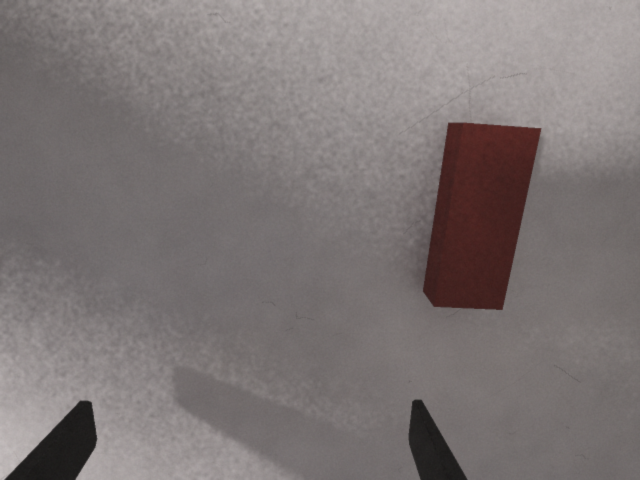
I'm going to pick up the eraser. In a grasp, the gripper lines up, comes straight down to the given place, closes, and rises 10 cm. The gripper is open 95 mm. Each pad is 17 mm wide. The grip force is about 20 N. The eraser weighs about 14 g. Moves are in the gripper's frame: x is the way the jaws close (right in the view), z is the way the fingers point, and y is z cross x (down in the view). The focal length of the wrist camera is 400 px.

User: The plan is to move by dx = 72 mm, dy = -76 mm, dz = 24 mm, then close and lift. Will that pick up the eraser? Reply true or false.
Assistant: true
